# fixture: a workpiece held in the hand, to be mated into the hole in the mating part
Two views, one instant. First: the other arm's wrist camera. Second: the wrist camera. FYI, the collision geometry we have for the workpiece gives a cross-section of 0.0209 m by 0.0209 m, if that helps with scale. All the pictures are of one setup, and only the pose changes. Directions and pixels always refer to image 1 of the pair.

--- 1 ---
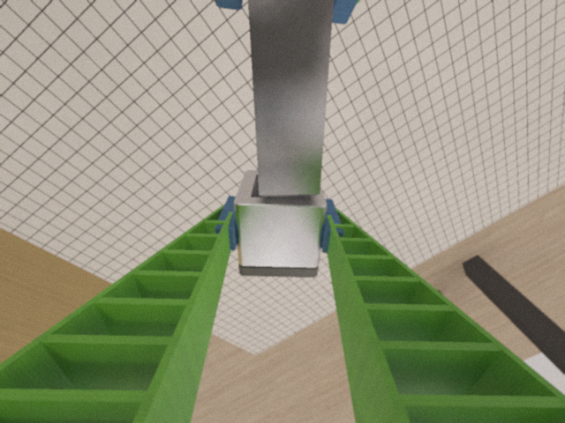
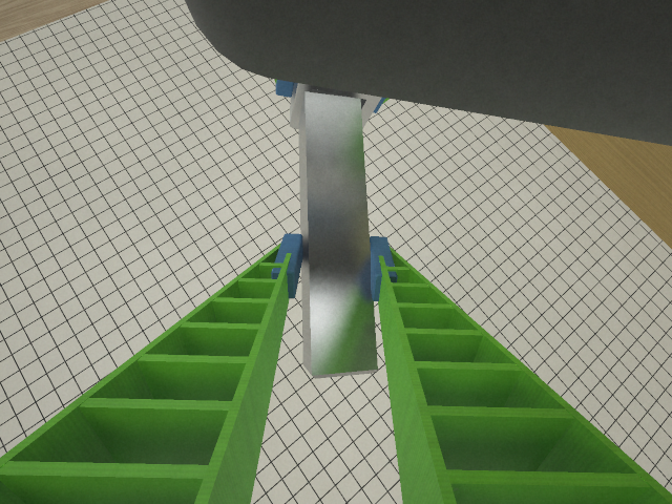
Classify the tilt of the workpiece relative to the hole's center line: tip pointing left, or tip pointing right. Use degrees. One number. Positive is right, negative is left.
2
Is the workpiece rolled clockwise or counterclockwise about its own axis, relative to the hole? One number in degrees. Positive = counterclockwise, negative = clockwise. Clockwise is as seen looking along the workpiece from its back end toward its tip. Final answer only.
2
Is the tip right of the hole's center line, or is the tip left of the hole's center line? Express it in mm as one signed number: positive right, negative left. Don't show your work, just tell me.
2.7
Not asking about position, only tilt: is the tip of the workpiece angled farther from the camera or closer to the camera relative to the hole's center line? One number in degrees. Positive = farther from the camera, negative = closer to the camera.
0
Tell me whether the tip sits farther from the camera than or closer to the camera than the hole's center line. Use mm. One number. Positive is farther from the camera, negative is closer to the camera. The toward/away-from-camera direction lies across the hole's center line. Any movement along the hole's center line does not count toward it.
-1.8
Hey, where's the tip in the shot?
(288,185)
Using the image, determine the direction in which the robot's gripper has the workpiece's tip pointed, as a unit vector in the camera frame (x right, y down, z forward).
[0.00, 0.87, 0.50]
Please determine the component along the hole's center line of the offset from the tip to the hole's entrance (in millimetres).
1.0 mm

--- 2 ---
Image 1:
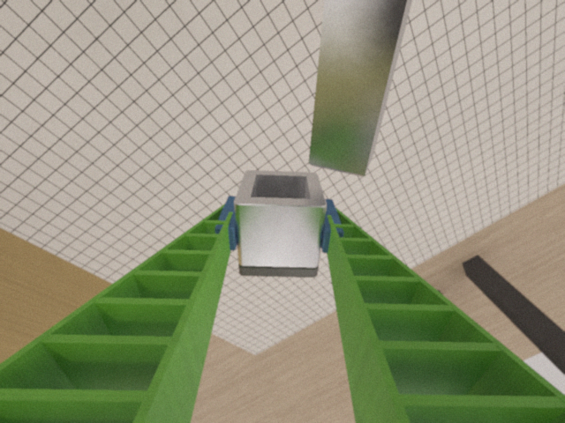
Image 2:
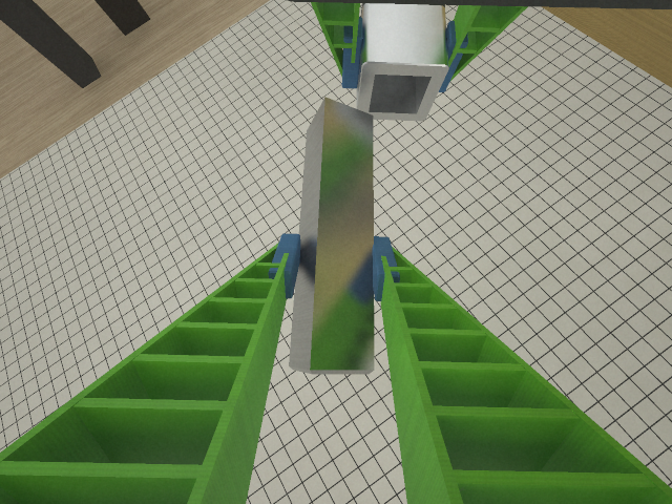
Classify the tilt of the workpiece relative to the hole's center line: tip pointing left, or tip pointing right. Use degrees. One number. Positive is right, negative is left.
-1
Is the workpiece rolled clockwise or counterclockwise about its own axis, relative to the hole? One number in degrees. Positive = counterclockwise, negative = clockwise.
-24
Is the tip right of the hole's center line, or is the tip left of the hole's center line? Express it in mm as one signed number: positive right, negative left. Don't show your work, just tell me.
22.7
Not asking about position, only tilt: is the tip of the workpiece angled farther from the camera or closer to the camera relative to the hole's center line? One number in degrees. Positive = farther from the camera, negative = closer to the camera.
5
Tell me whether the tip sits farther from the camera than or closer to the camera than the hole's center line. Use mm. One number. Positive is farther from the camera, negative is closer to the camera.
8.7
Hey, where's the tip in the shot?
(341,161)
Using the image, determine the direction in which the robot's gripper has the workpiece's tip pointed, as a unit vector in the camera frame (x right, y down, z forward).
[-0.04, 0.82, 0.57]
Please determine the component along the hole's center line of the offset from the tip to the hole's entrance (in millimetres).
8.5 mm

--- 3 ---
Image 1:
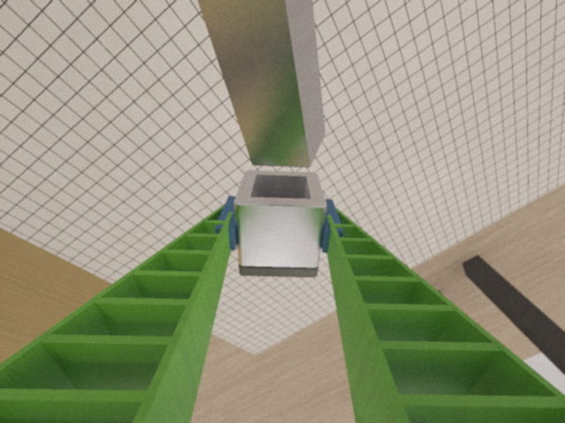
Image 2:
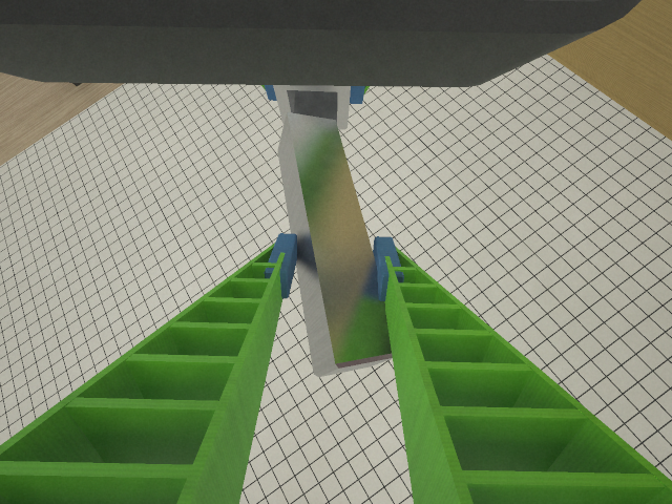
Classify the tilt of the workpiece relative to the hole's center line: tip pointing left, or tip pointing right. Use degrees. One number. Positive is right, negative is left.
13
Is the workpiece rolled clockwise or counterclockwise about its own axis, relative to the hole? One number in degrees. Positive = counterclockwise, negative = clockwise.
-21
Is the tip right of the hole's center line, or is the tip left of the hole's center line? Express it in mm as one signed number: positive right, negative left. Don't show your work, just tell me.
3.1
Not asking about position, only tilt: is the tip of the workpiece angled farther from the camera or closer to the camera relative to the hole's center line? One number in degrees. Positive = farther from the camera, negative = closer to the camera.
13
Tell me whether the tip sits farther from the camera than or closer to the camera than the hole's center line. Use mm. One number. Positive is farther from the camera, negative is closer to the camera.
-1.1
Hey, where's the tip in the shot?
(290,151)
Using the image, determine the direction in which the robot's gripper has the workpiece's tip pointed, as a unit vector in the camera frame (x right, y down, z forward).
[0.19, 0.72, 0.67]
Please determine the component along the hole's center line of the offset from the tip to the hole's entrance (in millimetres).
13.8 mm

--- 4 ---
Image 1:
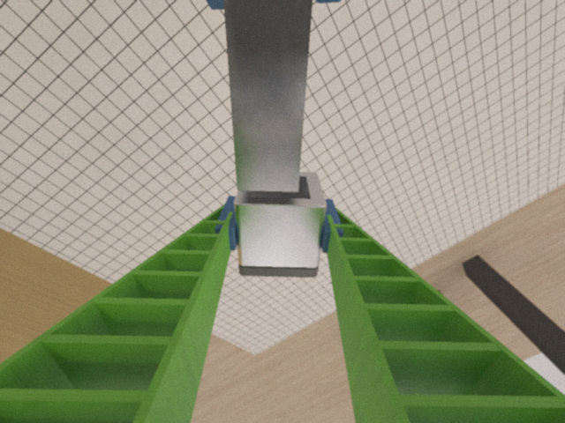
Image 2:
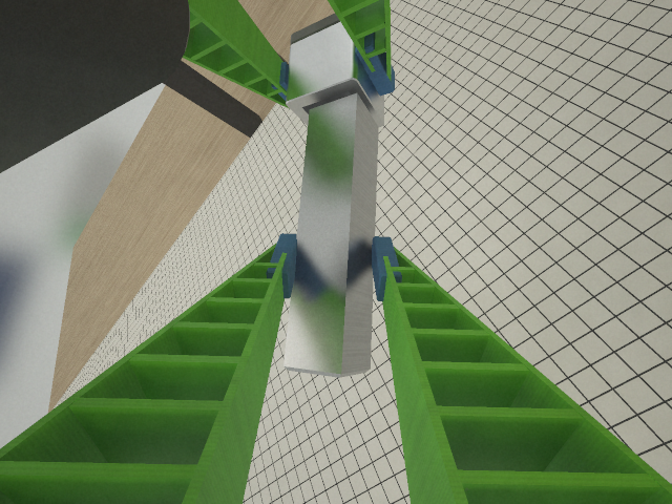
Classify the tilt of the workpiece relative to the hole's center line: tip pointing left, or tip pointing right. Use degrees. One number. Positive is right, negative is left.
0
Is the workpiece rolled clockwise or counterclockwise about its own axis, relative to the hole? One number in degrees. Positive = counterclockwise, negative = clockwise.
1
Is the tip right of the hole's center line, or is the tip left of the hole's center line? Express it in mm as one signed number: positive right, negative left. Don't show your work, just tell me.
-4.7
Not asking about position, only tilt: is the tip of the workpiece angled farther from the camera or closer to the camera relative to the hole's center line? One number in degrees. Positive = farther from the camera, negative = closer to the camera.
3
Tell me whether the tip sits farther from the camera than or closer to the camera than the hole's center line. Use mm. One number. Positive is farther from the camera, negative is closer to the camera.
-1.3
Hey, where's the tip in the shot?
(268,180)
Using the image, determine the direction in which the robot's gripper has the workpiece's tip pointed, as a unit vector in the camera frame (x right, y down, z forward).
[-0.04, 0.84, 0.55]
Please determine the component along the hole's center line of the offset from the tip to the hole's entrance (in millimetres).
2.6 mm
